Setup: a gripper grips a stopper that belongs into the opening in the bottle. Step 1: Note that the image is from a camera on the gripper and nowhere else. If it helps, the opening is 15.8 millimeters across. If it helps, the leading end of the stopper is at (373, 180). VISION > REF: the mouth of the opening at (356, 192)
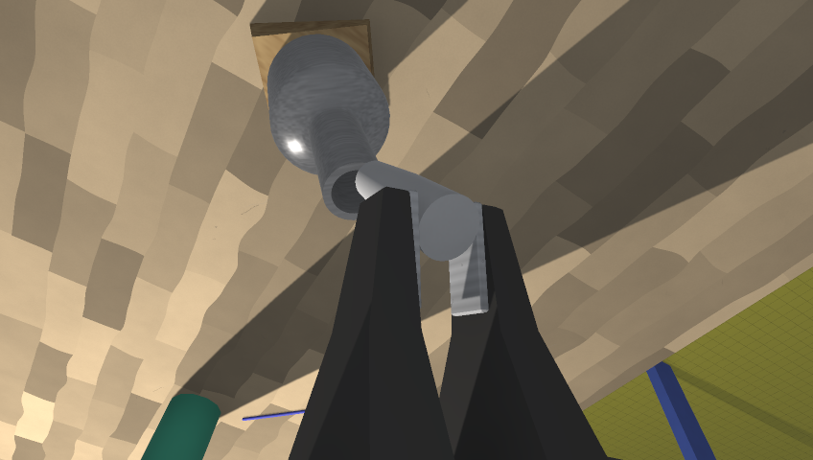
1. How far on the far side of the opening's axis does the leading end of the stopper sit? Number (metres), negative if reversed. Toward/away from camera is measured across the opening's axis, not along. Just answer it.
-0.004
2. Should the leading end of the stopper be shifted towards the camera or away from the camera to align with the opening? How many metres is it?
0.004 m away
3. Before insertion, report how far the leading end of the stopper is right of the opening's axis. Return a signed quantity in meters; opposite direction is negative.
0.007
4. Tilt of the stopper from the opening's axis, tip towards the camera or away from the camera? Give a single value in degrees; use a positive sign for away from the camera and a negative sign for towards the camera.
10
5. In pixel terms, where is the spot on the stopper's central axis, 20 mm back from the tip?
(402, 198)
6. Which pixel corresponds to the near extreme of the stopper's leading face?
(366, 162)
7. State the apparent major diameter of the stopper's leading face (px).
39
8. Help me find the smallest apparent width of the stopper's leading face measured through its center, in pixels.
35
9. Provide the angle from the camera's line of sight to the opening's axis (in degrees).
32
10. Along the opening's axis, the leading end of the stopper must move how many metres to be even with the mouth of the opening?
0.004 m
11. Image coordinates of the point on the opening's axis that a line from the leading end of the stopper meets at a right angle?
(358, 198)
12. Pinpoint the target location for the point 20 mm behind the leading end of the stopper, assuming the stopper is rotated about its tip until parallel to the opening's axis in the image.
(389, 215)
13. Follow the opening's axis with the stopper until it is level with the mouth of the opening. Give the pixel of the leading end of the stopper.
(371, 174)
